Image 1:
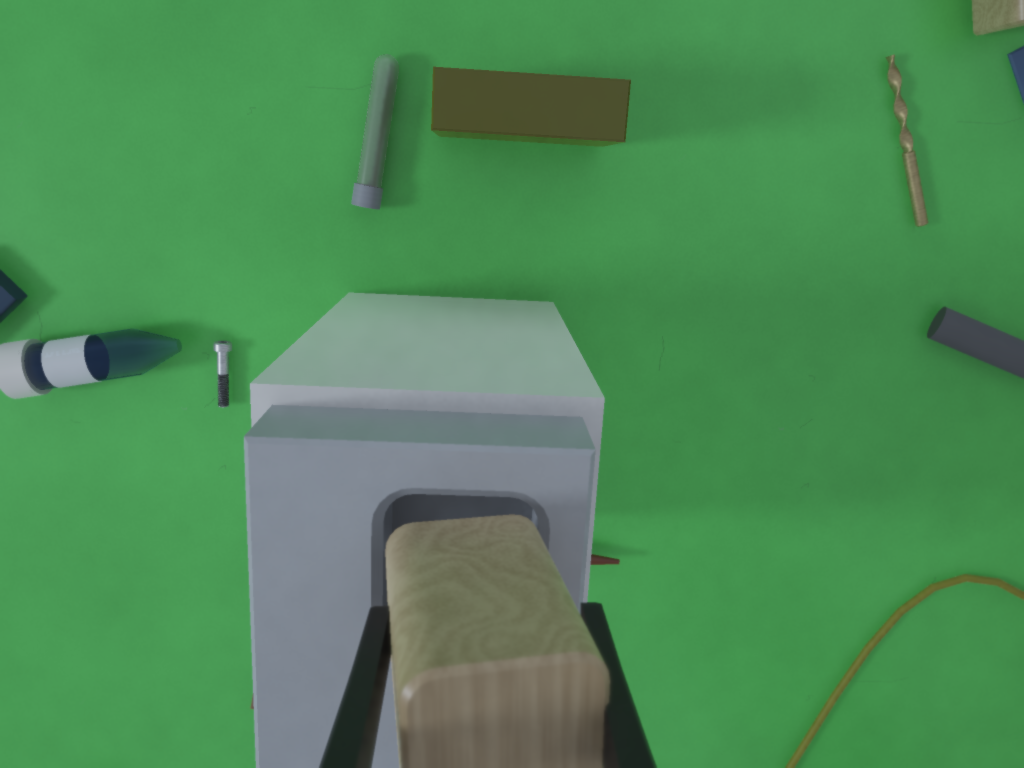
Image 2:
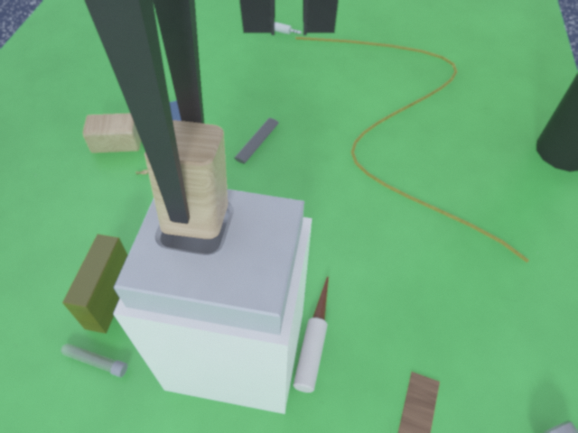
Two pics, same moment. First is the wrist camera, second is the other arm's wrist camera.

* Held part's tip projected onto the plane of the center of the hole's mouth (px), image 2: (196, 221)

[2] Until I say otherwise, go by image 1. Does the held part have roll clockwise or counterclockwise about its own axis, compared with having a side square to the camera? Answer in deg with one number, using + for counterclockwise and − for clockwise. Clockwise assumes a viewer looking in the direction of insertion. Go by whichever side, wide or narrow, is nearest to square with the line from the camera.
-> -12
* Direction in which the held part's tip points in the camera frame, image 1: [-0.19, -0.26, 0.95]

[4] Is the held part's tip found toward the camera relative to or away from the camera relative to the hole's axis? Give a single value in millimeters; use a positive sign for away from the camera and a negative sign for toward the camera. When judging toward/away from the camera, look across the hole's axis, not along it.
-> 0.4

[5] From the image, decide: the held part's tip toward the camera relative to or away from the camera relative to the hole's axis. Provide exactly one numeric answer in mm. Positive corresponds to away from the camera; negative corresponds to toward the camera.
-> 0.4
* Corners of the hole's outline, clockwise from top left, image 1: (382, 497), (541, 502), (531, 641), (381, 637)
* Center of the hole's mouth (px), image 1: (459, 571)
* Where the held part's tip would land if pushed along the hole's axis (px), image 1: (464, 573)
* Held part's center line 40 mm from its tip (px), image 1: (502, 735)
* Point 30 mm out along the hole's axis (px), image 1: (453, 668)
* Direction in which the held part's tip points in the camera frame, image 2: [-0.05, 0.70, 0.71]

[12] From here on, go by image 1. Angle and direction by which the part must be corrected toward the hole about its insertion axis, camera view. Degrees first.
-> 3° clockwise

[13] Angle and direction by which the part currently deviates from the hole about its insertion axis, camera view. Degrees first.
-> 3° counterclockwise
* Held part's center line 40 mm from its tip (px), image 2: (186, 148)
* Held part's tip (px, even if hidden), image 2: (195, 216)
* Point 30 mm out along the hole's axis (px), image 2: (185, 182)
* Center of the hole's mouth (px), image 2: (195, 223)
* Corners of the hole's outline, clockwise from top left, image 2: (175, 195), (232, 204), (216, 253), (155, 243)
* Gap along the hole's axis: 4.4 mm

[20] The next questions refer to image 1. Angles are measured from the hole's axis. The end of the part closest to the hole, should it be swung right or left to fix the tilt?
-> It should be swung right.

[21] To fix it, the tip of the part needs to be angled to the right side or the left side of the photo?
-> It needs to be angled to the right side.
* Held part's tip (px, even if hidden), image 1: (463, 585)
